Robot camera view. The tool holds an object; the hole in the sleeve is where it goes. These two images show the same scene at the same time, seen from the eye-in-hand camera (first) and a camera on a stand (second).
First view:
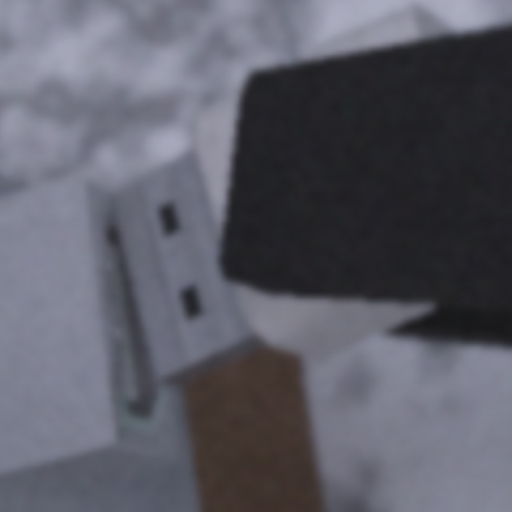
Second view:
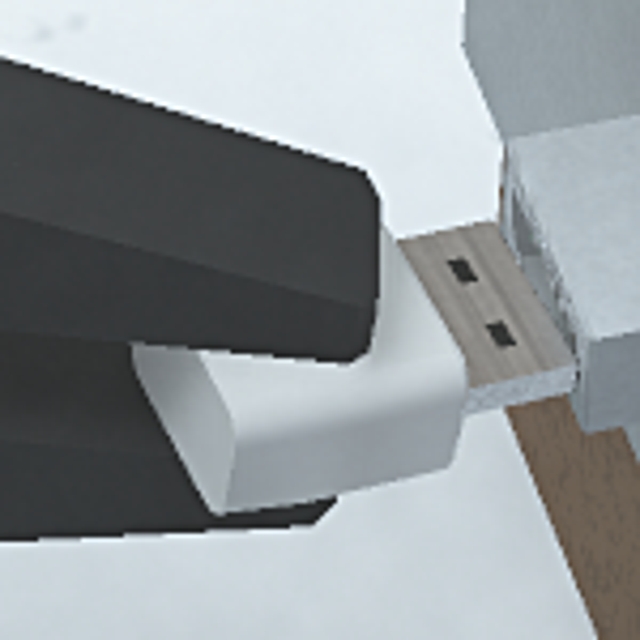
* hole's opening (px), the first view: (132, 318)
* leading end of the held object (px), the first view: (149, 292)
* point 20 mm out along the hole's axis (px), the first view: (403, 239)
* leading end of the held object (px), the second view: (532, 312)
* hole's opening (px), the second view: (543, 286)
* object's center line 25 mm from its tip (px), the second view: (196, 389)
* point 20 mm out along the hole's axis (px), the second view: (260, 340)
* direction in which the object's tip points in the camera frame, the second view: [0.89, -0.16, 0.42]
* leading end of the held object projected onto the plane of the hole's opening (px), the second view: (550, 309)
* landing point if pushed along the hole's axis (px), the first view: (133, 297)
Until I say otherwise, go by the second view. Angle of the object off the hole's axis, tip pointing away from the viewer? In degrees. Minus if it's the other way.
9.7
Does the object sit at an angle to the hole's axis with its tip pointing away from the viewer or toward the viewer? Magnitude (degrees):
away, 9.7°
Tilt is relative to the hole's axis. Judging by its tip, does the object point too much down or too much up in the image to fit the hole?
up
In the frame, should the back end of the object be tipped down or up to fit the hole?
up
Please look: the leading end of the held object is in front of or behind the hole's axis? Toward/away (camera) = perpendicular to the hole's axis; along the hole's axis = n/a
in front
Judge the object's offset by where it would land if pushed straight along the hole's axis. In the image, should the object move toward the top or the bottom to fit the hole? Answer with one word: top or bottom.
top
